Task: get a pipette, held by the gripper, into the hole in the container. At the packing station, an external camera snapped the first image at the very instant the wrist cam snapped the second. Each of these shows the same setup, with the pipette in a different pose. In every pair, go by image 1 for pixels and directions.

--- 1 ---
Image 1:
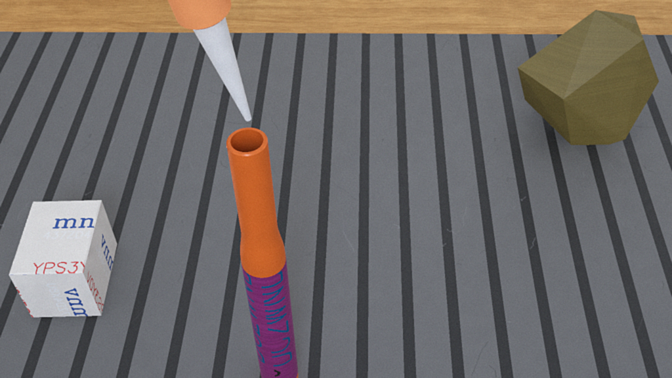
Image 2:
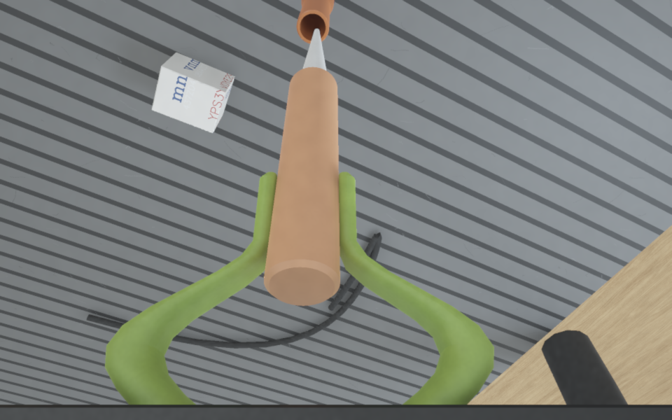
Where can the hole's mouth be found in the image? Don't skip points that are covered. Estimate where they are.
[246, 140]

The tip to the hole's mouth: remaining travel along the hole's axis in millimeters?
10.2 mm

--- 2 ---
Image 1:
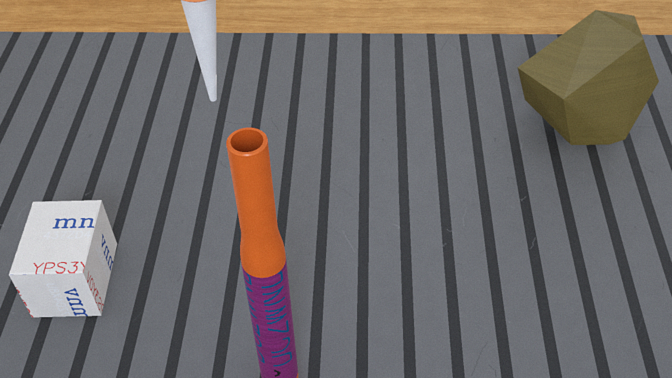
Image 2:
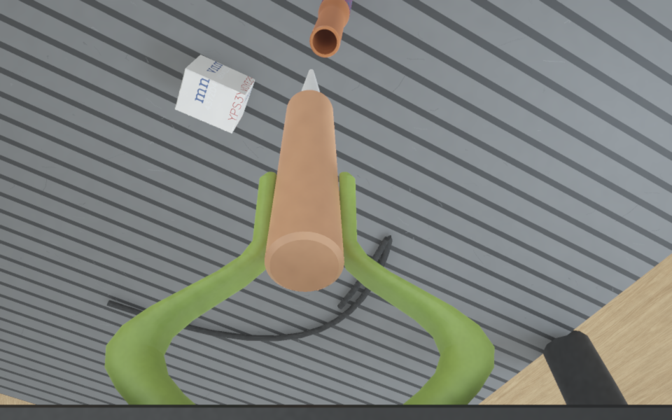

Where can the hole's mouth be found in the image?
[246, 140]

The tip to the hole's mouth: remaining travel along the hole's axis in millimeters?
16.3 mm

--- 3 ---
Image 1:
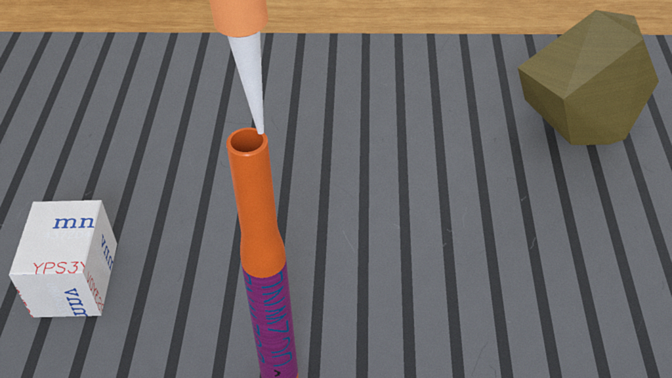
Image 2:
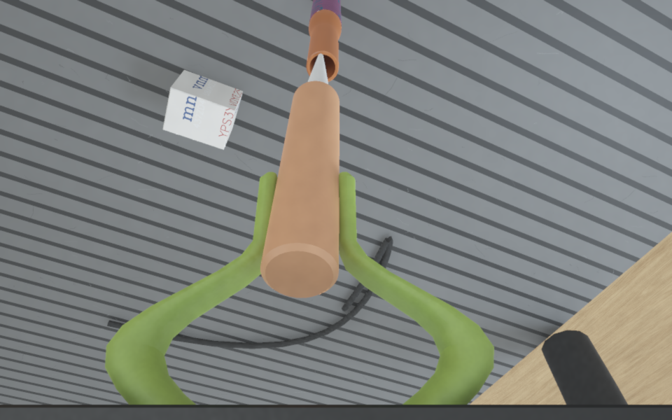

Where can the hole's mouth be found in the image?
[246, 140]

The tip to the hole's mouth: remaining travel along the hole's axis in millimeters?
1.3 mm

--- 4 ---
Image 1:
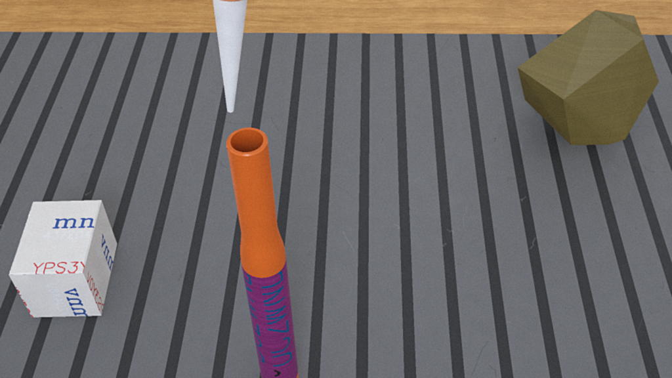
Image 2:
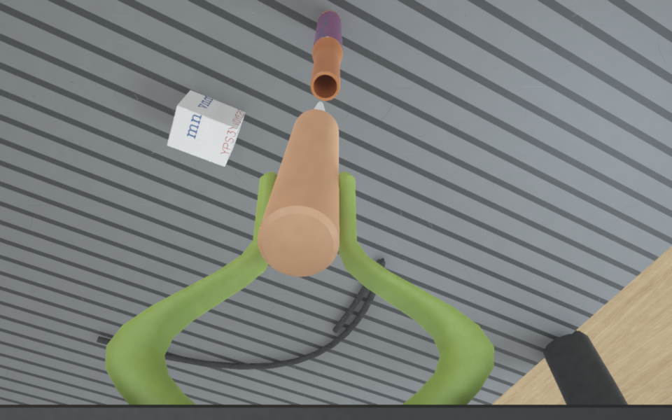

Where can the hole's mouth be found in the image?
[246, 140]

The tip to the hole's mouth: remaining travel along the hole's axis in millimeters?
12.1 mm

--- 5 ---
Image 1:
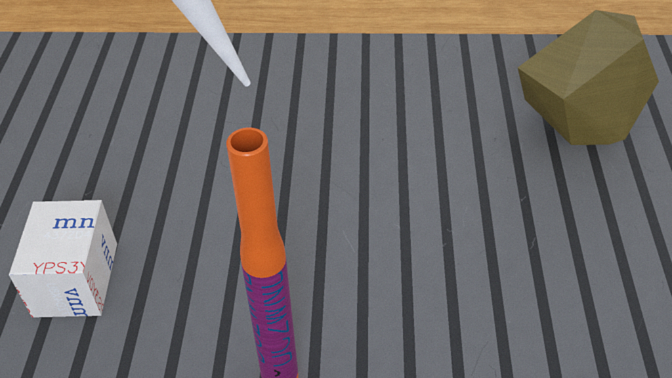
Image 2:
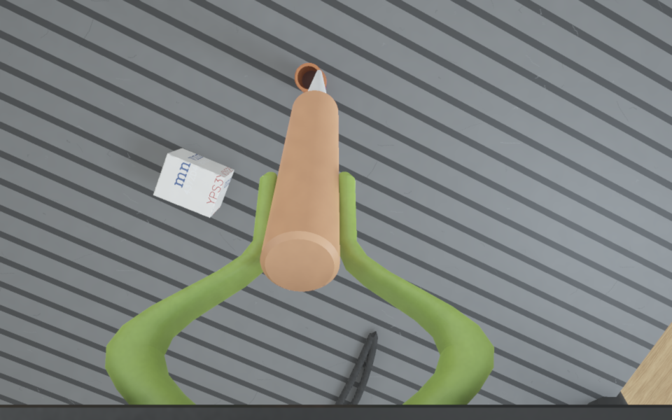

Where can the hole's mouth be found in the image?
[246, 140]

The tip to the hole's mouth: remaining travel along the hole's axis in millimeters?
25.6 mm

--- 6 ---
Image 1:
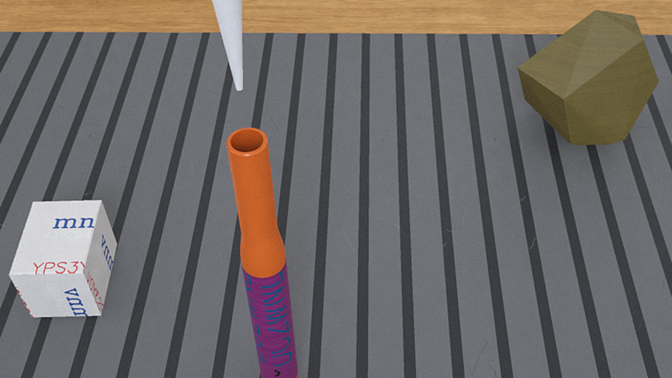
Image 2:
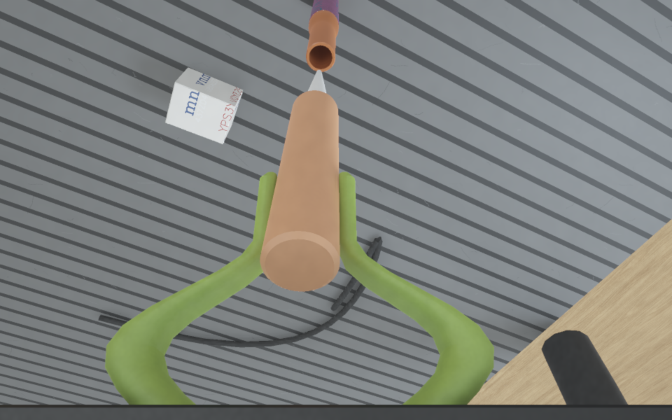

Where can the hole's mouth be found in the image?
[246, 140]

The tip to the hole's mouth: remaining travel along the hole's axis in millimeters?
20.5 mm
